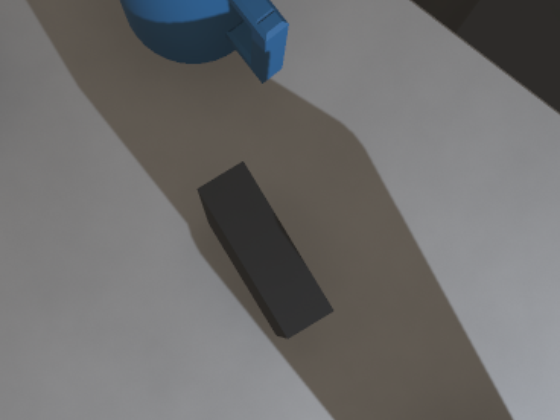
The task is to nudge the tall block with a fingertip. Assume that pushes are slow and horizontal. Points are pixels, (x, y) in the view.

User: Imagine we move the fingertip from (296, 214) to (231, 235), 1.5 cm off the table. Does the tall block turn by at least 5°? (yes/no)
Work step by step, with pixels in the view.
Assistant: In the view, it goes mostly left.
The center of mass is at (262, 261). Projected to the push's height, it's at (260, 267).
The push's line passes above the center of mass.
Pushing left, above the center of mass, turns it counterclockwise.
Answer: yes
